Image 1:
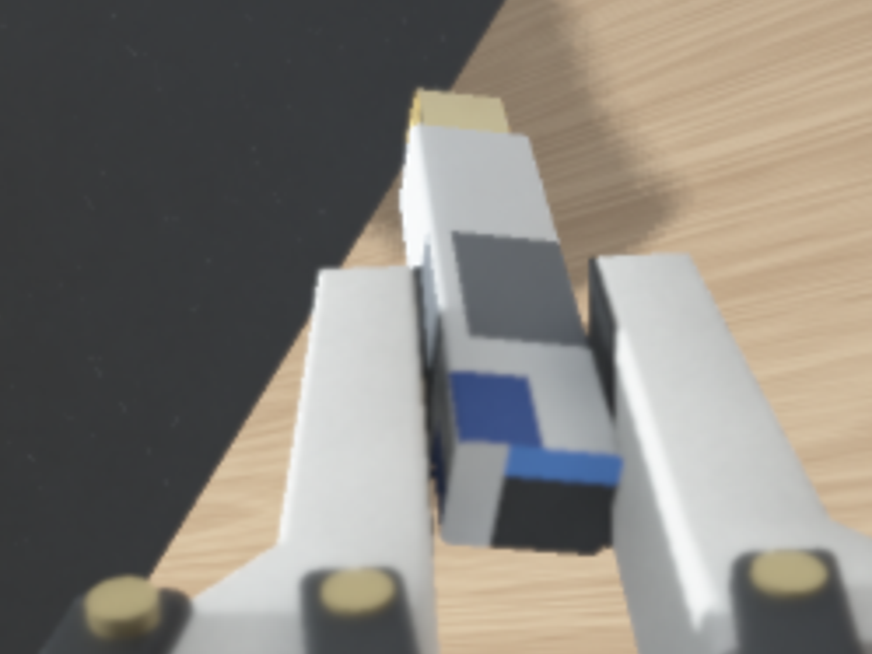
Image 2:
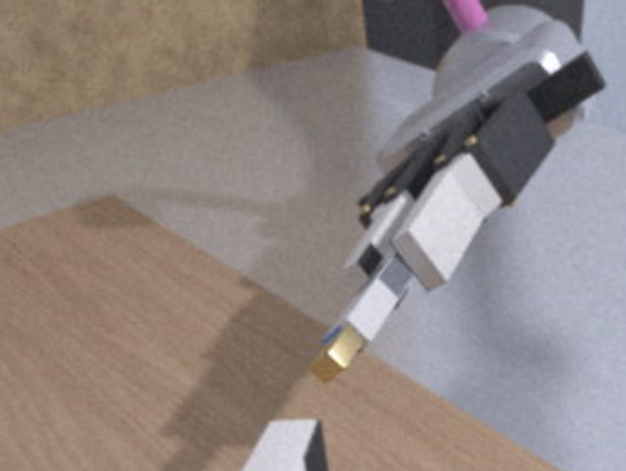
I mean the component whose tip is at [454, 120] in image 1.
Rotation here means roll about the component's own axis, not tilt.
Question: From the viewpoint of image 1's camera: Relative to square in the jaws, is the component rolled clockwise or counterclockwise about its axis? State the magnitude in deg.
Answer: Clockwise, 10°

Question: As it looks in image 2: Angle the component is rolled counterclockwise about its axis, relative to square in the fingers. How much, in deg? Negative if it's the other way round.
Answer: 10
